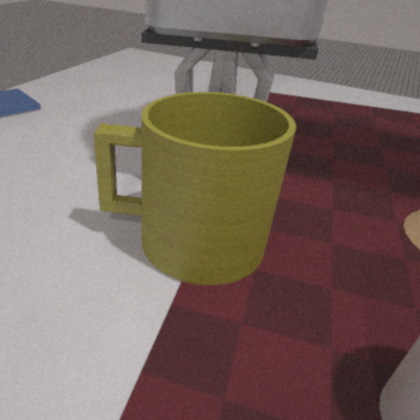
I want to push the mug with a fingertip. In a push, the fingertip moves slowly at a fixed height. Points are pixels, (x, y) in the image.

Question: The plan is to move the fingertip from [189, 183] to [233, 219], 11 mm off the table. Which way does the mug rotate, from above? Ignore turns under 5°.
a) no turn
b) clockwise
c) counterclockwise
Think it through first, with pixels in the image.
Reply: In the image, it goes mostly right.
The center of mass is at [198, 194]. Projected to the push's height, it's at [194, 228].
The push's line passes above the center of mass.
Pushing right, above the center of mass, turns it clockwise.
Answer: b
